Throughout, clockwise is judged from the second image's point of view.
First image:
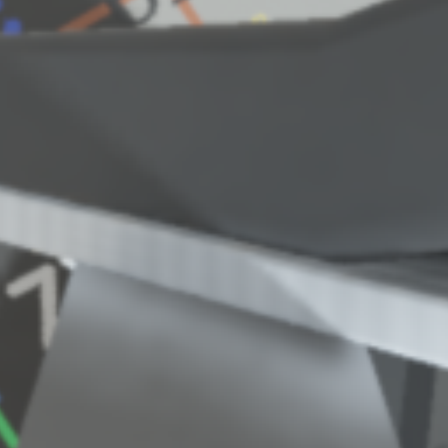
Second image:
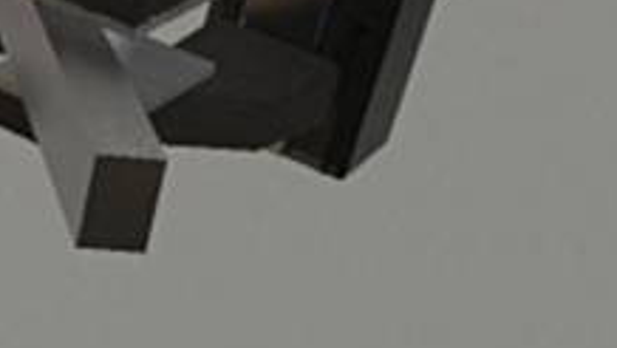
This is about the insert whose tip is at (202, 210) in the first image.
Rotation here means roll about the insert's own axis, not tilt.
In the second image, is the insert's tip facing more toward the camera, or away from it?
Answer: Toward
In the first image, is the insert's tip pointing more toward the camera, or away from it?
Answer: Away
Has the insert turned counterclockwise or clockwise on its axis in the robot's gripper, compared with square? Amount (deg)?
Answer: 2° counterclockwise
